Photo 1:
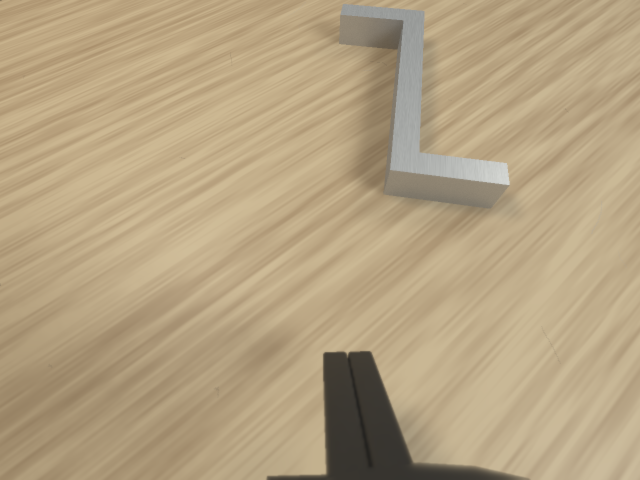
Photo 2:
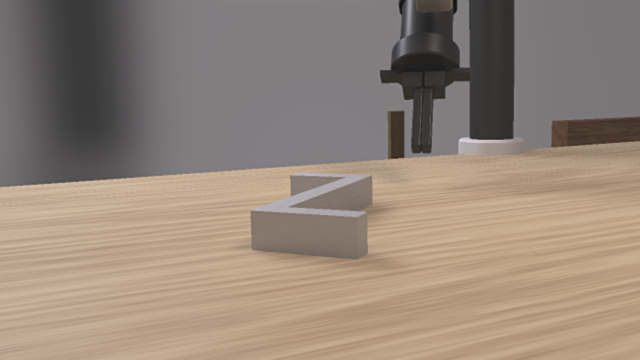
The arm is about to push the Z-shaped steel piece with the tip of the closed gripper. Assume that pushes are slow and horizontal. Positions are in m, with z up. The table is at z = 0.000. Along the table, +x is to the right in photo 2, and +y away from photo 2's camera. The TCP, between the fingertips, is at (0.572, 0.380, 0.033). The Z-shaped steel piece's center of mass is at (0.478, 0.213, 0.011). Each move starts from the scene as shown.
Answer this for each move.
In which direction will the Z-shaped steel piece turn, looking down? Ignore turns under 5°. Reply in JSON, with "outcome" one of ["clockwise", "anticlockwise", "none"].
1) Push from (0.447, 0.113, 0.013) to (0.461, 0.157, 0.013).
{"outcome": "none"}
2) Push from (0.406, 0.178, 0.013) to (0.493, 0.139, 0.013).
{"outcome": "anticlockwise"}
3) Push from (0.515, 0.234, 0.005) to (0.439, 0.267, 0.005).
{"outcome": "anticlockwise"}
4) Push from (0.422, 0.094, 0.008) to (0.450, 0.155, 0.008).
{"outcome": "none"}
